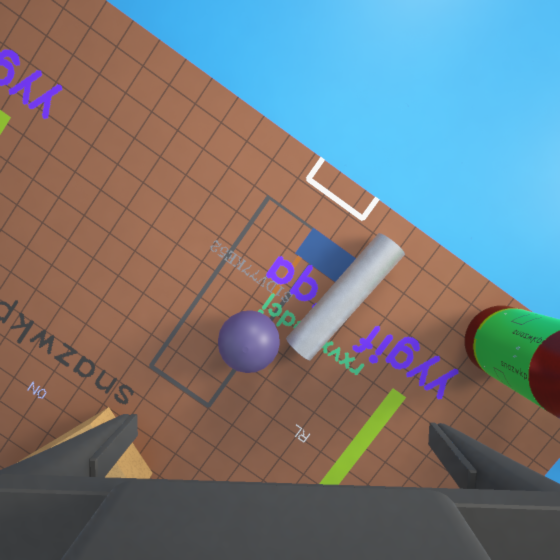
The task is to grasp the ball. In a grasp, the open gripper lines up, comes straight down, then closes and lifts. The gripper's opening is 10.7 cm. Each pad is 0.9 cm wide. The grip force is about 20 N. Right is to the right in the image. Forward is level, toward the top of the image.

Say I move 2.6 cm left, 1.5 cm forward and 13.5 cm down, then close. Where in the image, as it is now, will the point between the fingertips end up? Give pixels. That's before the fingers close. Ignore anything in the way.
(248, 319)

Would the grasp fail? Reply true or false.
true
